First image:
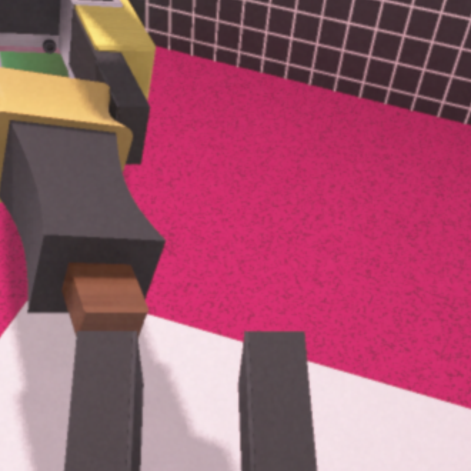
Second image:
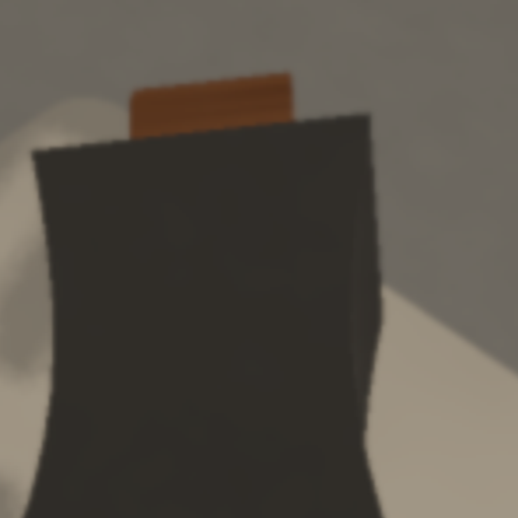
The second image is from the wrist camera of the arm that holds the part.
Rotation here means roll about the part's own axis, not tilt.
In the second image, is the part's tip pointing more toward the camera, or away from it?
Away
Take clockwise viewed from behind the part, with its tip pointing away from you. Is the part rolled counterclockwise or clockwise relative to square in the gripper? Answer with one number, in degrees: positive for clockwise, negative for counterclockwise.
-8
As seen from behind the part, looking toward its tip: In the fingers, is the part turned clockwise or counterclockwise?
Counterclockwise
